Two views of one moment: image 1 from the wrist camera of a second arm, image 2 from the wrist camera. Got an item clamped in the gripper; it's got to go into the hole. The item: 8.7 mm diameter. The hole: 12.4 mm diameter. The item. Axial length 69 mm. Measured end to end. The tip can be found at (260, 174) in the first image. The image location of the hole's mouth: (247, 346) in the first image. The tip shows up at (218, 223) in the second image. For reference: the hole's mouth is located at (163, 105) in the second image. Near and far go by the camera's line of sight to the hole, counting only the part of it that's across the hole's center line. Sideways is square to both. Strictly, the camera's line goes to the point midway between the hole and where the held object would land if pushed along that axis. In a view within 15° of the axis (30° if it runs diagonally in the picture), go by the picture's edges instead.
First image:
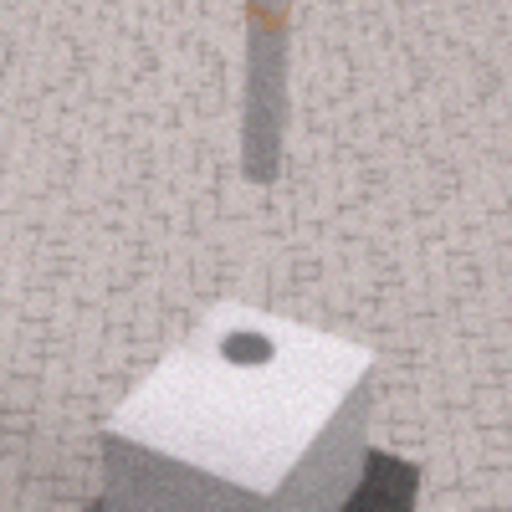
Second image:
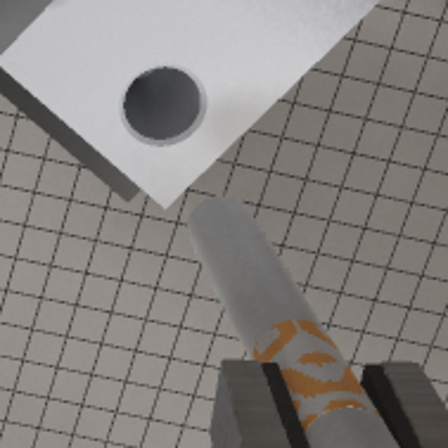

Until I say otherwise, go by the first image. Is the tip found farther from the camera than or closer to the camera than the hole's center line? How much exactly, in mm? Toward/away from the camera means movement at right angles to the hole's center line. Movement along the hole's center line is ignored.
farther, 1.5 mm
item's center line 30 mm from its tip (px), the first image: (267, 41)
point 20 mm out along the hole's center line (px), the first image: (251, 271)
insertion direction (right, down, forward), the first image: [-0.05, 0.82, 0.57]
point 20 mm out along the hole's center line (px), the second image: (189, 150)
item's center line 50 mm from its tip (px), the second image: (338, 436)
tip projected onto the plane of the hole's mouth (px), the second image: (156, 112)
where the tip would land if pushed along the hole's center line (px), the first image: (251, 342)
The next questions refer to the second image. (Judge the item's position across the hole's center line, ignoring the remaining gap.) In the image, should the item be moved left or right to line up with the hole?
Right
